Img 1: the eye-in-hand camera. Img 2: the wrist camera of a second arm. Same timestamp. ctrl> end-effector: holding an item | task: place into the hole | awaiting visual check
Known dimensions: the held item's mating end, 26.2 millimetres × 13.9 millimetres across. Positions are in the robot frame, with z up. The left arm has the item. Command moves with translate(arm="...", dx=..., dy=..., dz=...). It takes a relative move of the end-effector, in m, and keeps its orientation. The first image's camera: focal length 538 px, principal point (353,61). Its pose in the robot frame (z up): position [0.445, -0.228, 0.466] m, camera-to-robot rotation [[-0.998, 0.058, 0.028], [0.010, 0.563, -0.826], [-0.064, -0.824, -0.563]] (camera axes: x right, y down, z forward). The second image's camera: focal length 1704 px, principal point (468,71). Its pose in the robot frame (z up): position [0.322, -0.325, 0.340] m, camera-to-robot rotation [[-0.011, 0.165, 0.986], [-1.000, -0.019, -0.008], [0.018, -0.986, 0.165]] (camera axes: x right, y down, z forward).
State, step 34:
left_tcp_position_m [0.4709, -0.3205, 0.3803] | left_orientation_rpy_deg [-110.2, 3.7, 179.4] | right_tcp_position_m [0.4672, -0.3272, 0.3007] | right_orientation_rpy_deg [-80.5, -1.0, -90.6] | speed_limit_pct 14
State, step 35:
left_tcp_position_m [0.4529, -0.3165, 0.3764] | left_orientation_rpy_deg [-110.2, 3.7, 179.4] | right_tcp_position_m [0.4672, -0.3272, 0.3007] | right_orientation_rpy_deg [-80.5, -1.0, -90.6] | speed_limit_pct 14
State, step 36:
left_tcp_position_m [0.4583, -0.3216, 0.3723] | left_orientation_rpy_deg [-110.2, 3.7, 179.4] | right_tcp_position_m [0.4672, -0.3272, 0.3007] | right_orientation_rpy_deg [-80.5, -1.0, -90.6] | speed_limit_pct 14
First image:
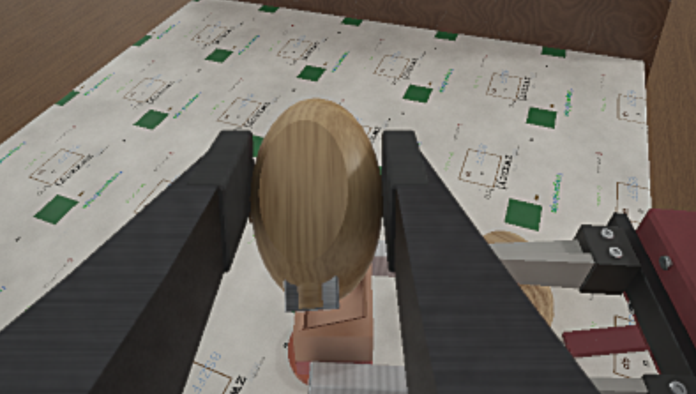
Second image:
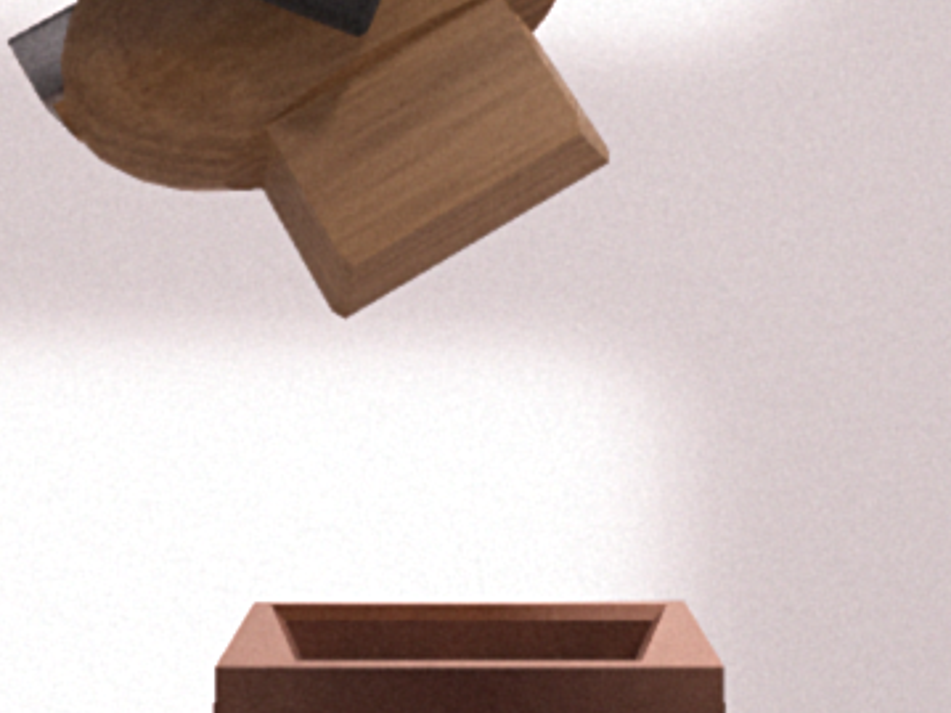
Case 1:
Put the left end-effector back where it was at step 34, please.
translate(arm="left", dx=0.0126, dy=0.0011, dz=0.0080)

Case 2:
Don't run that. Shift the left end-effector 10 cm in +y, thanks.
translate(arm="left", dx=0.0000, dy=0.1000, dz=0.0000)
